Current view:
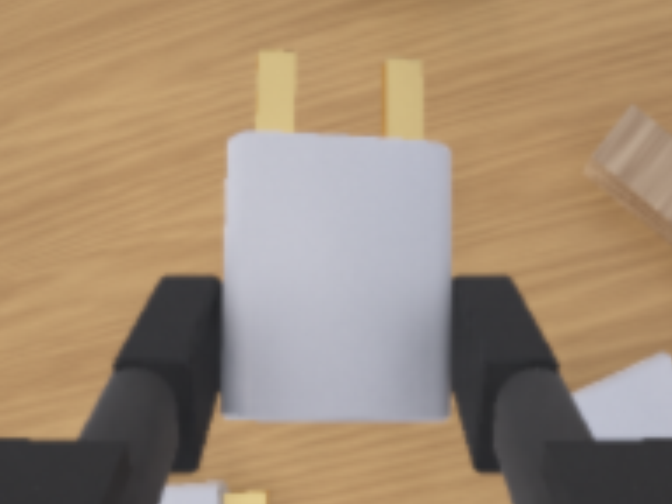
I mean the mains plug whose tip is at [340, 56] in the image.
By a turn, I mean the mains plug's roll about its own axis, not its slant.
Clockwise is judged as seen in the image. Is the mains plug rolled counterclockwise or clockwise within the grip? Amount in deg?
8.2° clockwise

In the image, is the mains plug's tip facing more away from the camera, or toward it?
away
